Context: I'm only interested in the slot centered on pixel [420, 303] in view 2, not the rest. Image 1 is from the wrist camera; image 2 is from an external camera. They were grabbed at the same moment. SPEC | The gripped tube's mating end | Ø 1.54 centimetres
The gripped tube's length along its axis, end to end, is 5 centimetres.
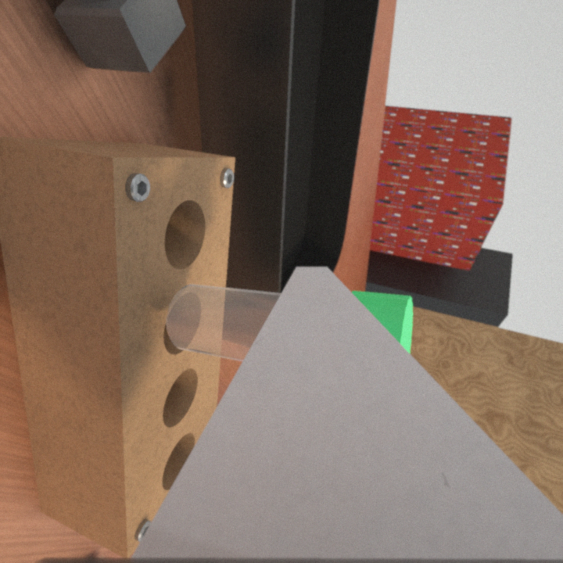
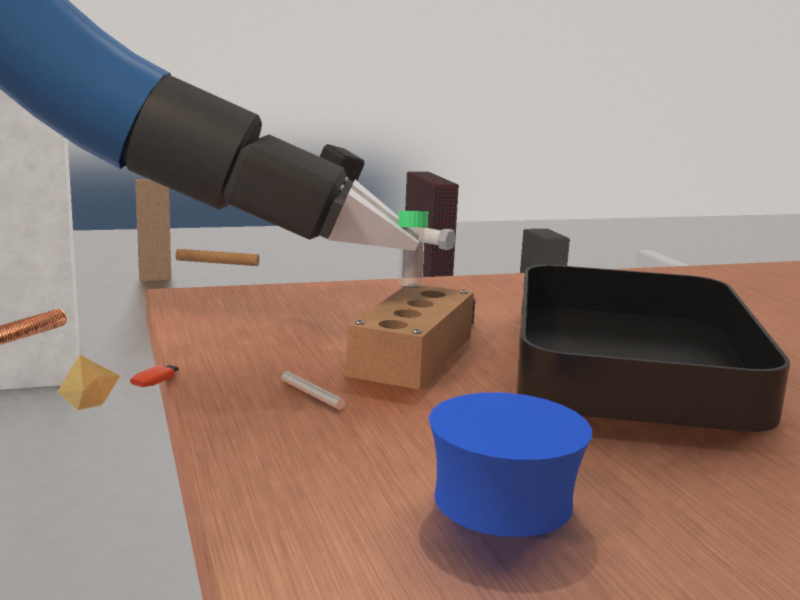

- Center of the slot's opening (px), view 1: (183,323)
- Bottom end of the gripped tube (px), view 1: (186,316)
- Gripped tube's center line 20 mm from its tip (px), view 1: (261,327)
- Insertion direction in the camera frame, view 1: [-0.93, -0.23, 0.29]
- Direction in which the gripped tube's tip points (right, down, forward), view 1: [-0.91, -0.08, 0.41]
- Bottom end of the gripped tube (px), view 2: (410,286)
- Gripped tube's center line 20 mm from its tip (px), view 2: (411,256)
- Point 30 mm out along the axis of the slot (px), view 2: (422,258)
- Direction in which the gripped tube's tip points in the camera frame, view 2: [-0.04, 1.00, 0.09]
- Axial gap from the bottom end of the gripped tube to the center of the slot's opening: 7.6 mm
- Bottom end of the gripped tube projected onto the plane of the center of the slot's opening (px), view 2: (410,298)
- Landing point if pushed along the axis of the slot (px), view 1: (159,308)
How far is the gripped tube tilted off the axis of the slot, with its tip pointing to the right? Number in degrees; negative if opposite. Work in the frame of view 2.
+1
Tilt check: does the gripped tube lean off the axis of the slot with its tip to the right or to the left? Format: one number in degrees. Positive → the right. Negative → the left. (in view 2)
+1
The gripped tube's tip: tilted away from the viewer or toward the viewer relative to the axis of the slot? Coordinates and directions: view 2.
Toward
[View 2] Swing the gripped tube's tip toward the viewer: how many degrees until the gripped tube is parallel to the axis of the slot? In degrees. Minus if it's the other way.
-11
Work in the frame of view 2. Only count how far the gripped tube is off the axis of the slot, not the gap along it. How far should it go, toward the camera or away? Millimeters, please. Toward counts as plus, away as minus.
+11.5 mm
